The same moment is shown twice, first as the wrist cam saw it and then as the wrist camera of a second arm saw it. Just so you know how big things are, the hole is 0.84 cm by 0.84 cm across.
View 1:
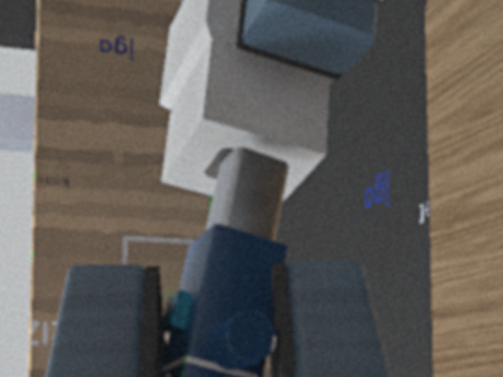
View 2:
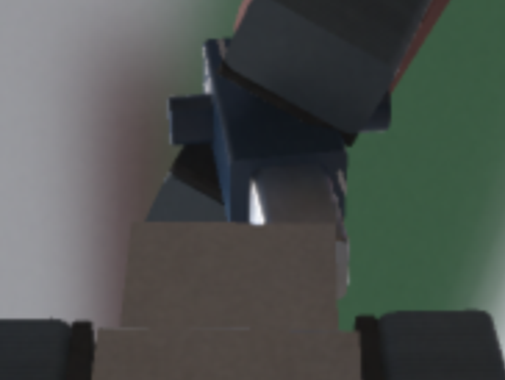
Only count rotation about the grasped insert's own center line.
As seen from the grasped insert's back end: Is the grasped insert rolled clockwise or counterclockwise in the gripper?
clockwise
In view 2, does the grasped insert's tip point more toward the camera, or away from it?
toward
